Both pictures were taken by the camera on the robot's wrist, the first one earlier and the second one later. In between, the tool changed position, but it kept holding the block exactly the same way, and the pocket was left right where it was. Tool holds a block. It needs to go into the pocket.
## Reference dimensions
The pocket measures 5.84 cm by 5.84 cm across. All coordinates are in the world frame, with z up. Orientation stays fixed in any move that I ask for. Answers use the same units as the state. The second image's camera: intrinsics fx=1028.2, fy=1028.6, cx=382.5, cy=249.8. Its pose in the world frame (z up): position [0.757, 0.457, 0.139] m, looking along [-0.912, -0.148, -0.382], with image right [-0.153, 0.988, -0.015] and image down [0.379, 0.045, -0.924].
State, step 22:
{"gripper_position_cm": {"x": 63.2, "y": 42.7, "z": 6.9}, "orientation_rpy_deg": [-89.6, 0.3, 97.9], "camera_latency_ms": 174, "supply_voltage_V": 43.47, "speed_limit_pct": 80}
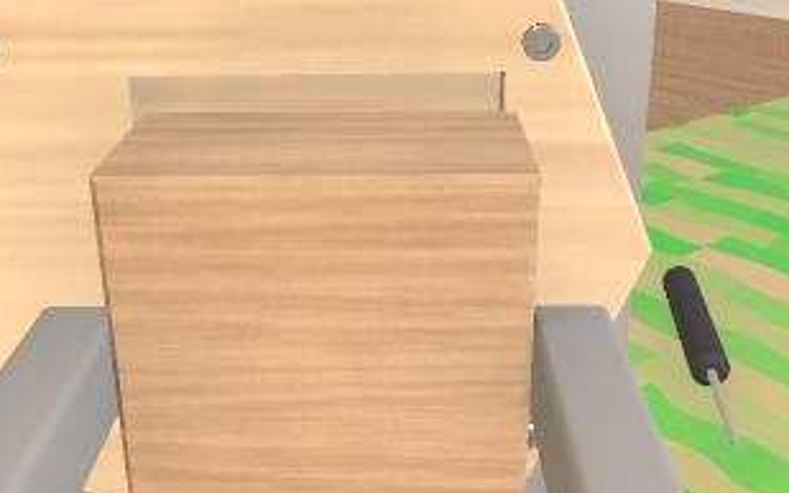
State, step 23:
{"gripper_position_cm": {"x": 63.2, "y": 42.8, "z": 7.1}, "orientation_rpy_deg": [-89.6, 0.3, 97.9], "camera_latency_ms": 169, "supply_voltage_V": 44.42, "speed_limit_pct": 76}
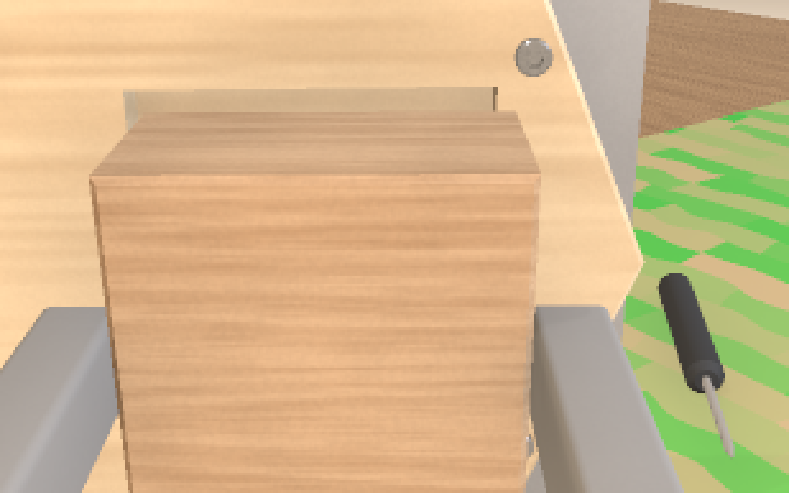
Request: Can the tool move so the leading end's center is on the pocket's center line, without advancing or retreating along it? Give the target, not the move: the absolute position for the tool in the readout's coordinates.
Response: {"x": 63.2, "y": 42.5, "z": 7.2}
